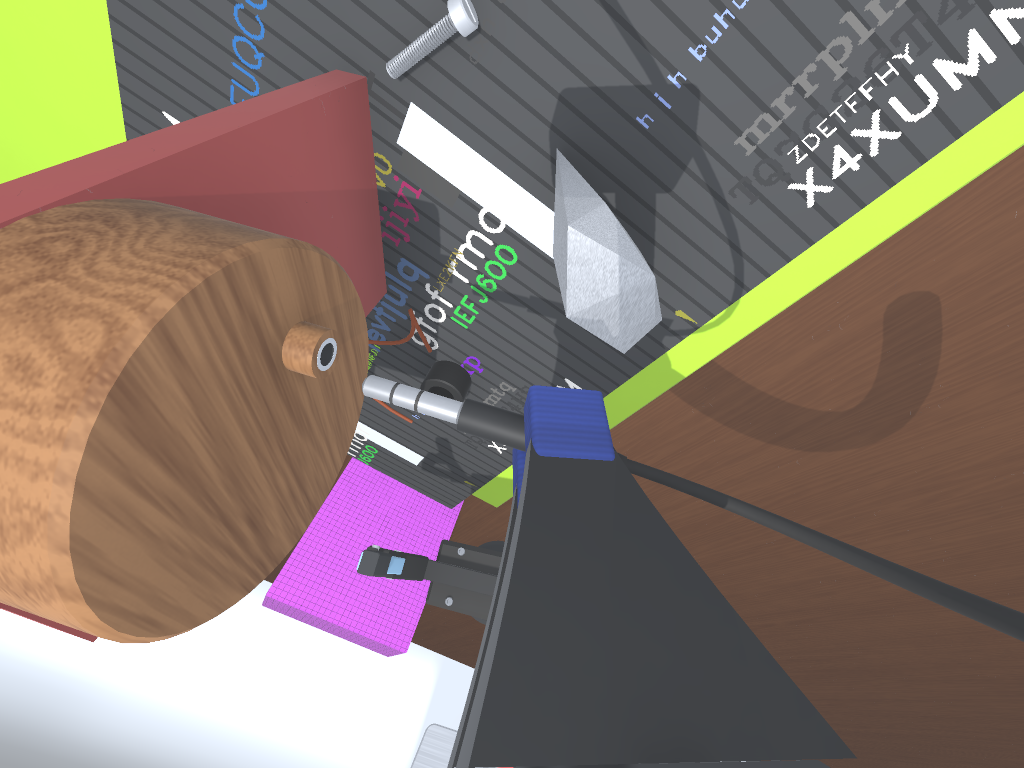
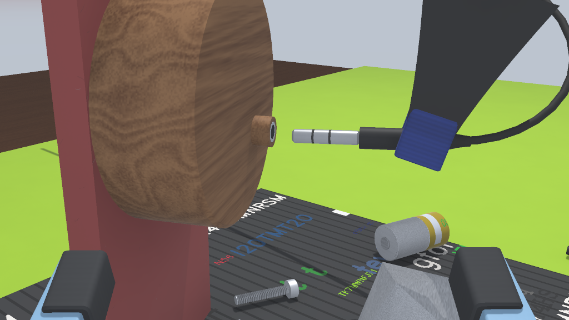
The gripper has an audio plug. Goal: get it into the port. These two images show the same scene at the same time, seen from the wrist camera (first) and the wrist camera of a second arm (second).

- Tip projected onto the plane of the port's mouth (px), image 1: [329, 373]
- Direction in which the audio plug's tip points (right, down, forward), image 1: [-0.95, -0.28, 0.11]
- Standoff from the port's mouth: 11 mm

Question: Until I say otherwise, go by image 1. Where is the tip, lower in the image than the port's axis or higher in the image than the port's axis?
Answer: Lower

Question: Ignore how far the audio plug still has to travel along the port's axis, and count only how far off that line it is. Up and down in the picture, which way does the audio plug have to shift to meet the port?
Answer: Up
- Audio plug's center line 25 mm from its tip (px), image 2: [348, 137]
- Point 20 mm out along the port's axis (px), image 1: [394, 374]
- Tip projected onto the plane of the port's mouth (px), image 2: [268, 133]
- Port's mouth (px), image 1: [327, 354]
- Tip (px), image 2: [292, 135]
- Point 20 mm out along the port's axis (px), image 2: [314, 135]
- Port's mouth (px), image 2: [272, 132]
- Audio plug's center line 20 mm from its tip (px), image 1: [430, 404]

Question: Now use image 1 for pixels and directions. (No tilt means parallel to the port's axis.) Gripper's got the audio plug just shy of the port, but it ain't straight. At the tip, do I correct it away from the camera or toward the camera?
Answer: Toward
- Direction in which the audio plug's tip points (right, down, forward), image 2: [-0.97, -0.04, 0.22]
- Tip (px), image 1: [365, 384]

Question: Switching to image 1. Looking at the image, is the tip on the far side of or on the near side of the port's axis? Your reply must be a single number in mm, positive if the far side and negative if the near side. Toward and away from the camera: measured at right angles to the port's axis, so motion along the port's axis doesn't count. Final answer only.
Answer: 5

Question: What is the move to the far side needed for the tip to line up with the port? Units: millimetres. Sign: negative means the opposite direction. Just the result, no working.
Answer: -5
